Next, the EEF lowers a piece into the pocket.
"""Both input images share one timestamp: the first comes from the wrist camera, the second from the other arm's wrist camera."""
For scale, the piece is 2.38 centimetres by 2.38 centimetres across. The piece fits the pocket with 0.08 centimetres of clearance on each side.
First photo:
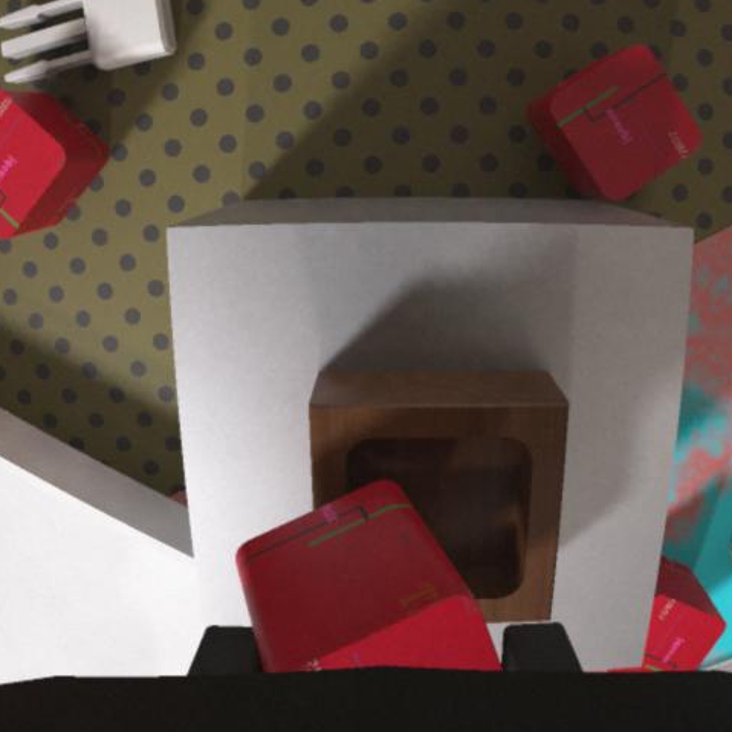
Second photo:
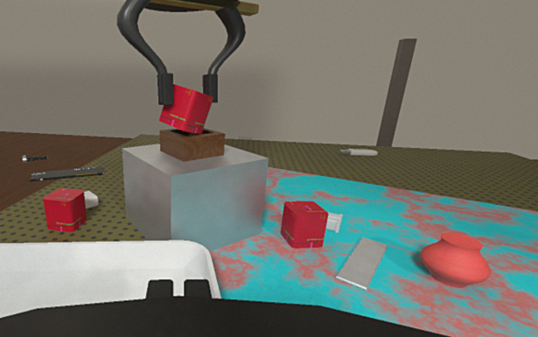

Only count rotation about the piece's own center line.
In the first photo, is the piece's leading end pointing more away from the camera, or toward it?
away
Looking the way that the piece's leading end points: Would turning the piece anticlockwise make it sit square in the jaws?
no
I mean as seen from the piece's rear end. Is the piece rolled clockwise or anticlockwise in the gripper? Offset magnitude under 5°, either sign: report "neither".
anticlockwise
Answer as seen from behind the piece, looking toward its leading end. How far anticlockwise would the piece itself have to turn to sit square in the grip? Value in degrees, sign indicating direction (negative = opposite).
-18.9
